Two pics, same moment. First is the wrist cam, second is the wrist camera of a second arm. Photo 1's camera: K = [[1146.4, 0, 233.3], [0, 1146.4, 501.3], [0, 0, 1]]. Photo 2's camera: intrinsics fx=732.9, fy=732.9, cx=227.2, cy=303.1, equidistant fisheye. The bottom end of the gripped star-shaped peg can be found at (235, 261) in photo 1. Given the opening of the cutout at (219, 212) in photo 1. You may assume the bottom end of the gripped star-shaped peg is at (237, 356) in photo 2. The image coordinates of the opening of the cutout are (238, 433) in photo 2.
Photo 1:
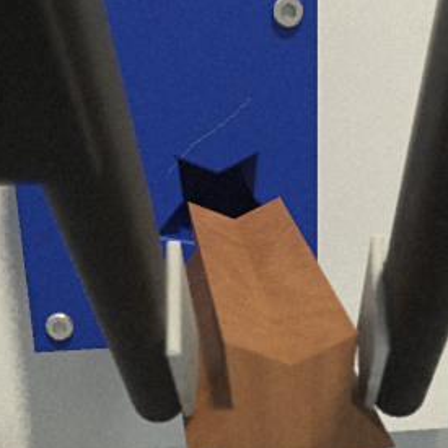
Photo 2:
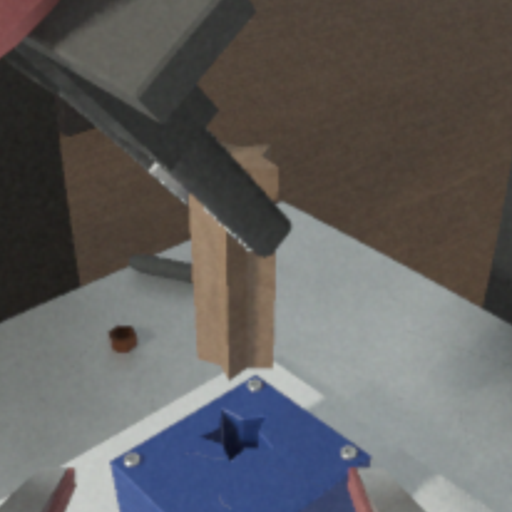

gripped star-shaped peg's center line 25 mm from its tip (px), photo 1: (252, 309)
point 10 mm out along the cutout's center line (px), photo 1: (223, 225)
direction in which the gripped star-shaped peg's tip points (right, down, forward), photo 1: [-0.09, -0.46, 0.88]
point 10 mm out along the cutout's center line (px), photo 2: (237, 412)
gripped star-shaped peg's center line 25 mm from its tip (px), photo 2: (236, 288)
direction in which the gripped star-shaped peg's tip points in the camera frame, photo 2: [0.02, 0.81, 0.58]
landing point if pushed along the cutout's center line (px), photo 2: (238, 433)
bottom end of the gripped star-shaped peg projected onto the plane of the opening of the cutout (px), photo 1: (219, 212)
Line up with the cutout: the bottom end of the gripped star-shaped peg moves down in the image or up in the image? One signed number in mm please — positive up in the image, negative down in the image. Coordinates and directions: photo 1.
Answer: +0.1
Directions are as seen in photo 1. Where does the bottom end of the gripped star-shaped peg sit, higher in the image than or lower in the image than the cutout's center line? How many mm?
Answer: 0.1 mm lower
